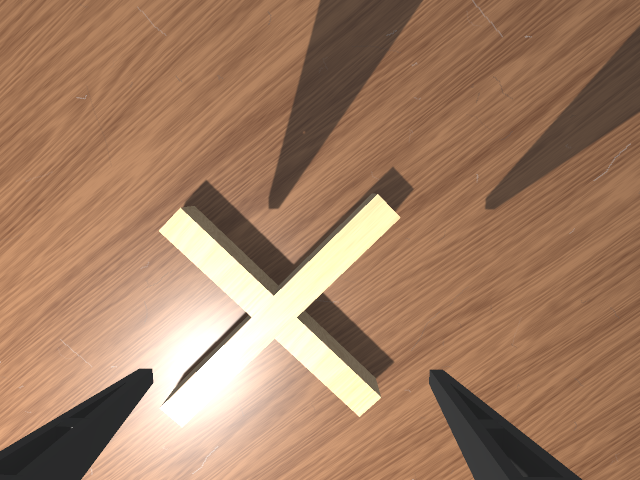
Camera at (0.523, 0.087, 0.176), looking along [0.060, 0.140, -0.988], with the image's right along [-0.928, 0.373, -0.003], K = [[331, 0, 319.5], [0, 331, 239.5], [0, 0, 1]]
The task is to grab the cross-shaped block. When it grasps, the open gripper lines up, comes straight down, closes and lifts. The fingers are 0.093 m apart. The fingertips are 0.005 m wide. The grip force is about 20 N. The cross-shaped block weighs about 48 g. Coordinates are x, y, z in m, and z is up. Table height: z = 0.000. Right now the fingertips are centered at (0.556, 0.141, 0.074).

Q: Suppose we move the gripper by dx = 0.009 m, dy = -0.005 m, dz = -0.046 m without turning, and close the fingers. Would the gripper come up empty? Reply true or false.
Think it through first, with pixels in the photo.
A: Open fingertips: (180, 318) and (377, 318)
Their height above the table: 0.028 m
Way in: clear.
Between the pads: nothing. They close 0.010 m short of it.
Answer: true

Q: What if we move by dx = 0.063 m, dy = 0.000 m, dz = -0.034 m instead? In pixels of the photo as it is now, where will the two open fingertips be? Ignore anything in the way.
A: (65, 381) and (271, 382)

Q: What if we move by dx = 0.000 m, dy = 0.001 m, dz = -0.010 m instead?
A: (168, 363) and (421, 364)

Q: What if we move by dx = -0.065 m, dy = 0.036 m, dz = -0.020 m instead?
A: (363, 369) and (597, 369)

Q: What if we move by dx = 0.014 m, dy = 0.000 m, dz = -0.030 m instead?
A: (159, 347) and (376, 348)

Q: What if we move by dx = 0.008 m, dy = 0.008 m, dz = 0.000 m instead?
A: (143, 404) and (416, 405)

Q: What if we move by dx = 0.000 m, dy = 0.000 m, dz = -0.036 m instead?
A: (193, 330) and (403, 331)

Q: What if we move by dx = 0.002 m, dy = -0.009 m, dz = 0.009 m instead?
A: (118, 371) and (423, 372)

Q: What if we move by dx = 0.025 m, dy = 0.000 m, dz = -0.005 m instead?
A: (98, 391) and (359, 392)
